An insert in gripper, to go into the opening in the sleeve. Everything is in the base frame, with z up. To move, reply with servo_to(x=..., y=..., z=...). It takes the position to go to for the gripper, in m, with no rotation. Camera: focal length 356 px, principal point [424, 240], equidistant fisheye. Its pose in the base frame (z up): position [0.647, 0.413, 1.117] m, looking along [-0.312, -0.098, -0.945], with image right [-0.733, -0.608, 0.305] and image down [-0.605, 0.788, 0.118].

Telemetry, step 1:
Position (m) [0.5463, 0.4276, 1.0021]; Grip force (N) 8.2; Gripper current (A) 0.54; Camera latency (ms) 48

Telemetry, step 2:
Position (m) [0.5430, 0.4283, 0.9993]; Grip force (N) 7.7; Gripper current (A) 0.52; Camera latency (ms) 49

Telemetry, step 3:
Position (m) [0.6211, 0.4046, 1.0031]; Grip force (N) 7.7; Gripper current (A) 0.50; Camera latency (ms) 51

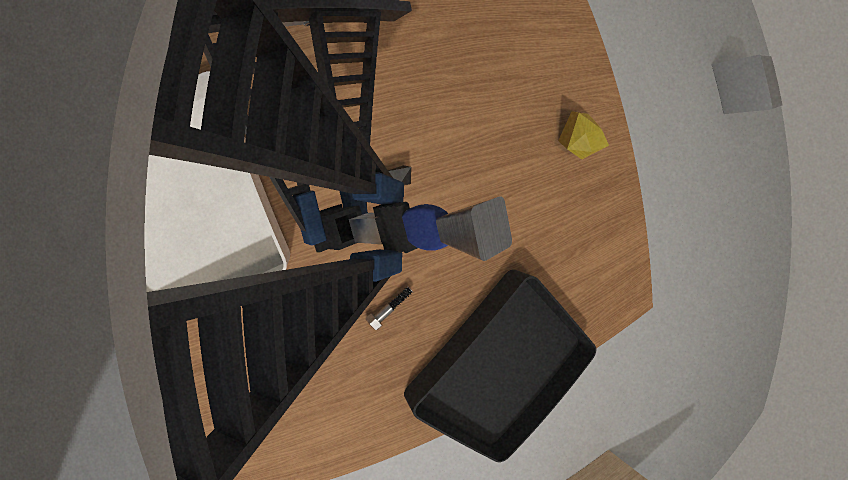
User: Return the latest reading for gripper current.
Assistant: 0.50 A

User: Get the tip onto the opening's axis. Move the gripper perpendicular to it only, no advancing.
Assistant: servo_to(x=0.6209, y=0.4043, z=1.0030)

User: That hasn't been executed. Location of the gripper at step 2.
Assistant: [0.5430, 0.4283, 0.9993]
